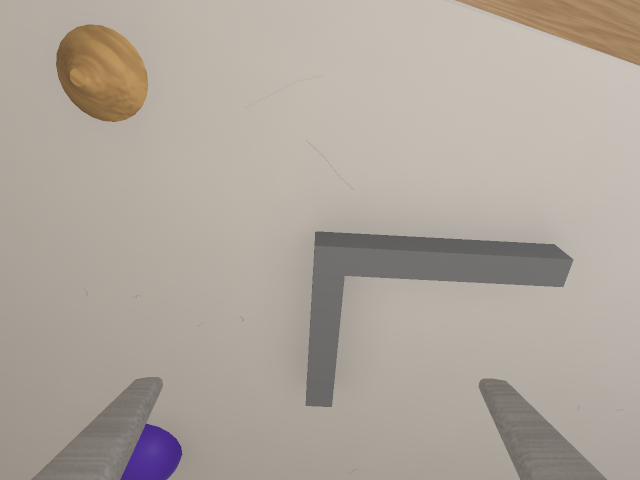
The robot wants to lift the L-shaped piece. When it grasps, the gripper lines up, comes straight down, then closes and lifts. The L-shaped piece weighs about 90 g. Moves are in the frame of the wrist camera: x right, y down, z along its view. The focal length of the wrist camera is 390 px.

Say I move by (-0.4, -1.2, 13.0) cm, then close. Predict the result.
It's held firmly, and lifts cleanly.

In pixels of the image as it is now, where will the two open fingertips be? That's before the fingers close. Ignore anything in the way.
(238, 288) and (388, 289)

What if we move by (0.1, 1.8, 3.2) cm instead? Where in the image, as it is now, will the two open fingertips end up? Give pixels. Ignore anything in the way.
(198, 399) and (446, 400)

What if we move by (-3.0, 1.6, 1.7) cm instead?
(95, 411) and (371, 412)

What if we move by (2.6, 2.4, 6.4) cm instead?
(274, 383) and (478, 384)

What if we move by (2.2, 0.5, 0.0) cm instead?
(235, 399) and (552, 400)

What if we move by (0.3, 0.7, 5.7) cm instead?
(220, 351) and (432, 352)

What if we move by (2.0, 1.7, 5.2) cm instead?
(257, 378) and (476, 379)

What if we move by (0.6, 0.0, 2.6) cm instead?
(207, 356) and (466, 357)
